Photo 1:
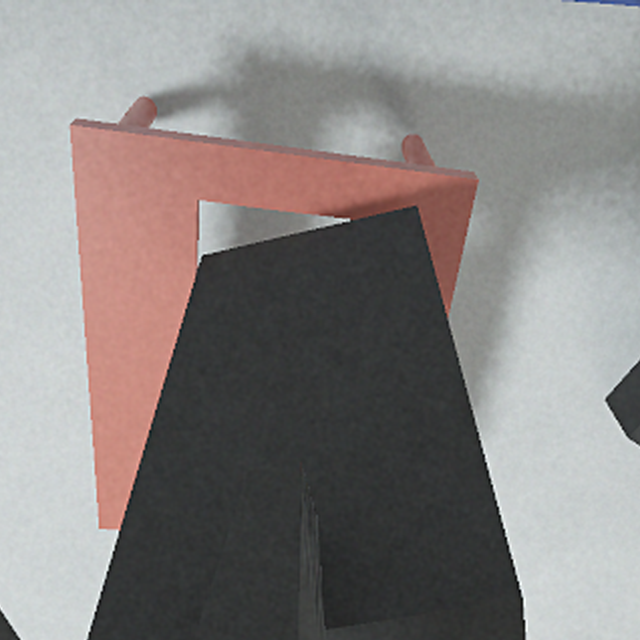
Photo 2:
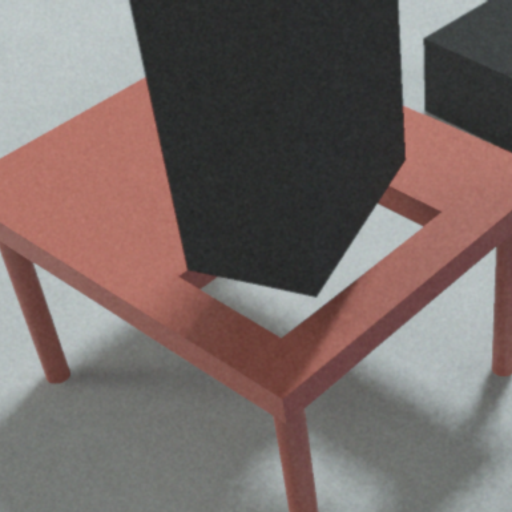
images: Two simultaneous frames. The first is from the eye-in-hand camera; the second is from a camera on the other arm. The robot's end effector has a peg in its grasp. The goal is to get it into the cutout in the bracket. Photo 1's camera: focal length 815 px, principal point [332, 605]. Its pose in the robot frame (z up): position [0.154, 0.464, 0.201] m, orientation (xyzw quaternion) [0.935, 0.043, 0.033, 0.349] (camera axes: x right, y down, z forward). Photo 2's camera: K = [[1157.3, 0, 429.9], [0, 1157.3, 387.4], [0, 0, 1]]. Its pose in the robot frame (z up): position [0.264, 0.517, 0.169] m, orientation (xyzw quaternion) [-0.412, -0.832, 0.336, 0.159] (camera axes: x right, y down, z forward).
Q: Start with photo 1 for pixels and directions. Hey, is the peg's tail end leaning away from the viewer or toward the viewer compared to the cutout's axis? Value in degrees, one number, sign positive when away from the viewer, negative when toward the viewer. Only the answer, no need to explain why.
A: 2

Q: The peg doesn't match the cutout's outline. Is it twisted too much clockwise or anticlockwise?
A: anticlockwise

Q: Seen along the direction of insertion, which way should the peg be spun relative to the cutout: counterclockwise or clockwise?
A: It should be spun clockwise.

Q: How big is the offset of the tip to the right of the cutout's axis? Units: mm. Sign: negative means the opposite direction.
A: 3.4

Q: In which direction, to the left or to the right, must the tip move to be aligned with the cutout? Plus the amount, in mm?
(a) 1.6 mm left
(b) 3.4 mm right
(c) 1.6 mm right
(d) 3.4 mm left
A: d

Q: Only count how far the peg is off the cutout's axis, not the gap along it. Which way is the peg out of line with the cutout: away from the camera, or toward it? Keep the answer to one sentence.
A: It is out of line toward the camera.
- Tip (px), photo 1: [321, 291]
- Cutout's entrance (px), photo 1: [302, 279]
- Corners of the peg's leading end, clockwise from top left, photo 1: [201, 255], [417, 205], [433, 325], [237, 367]
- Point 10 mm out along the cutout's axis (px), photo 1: [302, 300]
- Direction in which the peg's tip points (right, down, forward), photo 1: [-0.01, -0.68, 0.74]
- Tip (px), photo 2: [302, 212]
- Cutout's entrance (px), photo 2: [313, 243]
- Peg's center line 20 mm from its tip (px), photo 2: [288, 98]
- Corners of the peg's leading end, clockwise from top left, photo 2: [290, 139], [406, 160], [316, 297], [187, 270]
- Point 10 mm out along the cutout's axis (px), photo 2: [308, 193]
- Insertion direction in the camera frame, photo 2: [0.01, 0.69, 0.72]
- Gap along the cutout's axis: 9.1 mm
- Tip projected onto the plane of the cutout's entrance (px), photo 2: [307, 256]
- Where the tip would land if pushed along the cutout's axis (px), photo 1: [320, 273]
